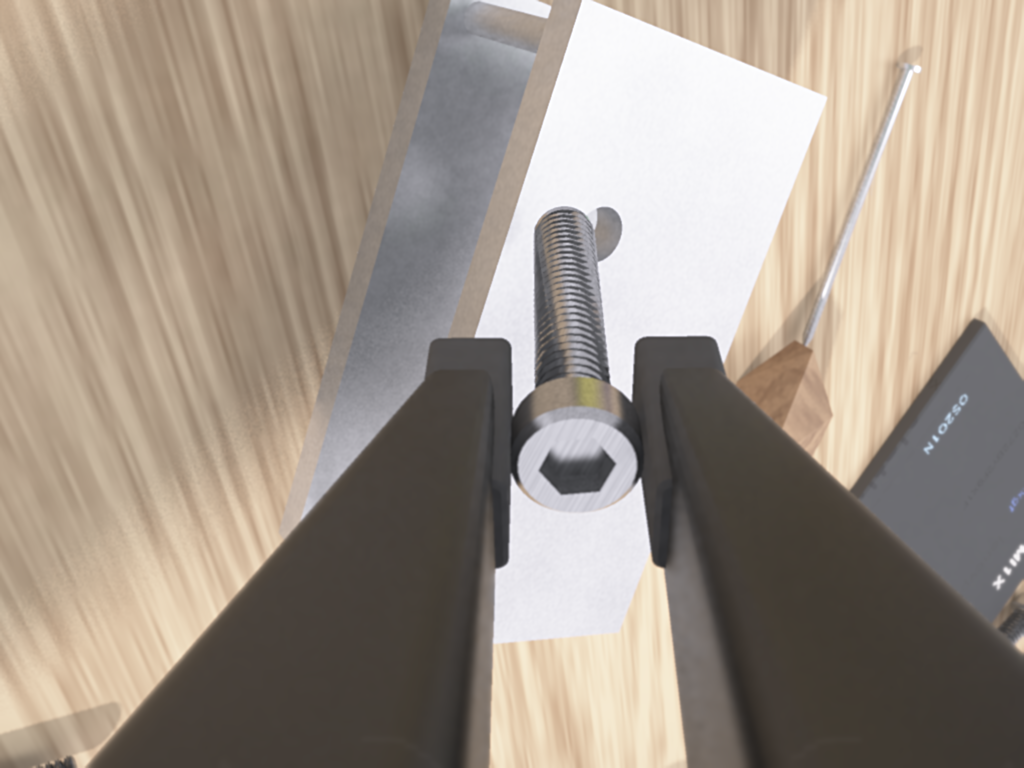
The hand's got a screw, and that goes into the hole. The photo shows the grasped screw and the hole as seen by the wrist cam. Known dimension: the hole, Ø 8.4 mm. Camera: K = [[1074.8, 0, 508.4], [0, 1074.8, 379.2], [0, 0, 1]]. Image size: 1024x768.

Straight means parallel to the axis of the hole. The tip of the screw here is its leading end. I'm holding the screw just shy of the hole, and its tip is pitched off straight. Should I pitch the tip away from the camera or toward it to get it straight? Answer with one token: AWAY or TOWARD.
TOWARD
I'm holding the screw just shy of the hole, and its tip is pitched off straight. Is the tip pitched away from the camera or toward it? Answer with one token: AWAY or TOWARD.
AWAY
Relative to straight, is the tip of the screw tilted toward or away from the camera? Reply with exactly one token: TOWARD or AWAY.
AWAY
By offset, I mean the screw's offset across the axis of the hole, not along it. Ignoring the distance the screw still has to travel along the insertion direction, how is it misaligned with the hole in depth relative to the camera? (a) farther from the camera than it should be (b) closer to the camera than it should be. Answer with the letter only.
b
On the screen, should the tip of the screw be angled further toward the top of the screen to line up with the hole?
No
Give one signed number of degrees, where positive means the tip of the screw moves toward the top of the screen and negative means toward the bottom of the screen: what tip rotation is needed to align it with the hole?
-21
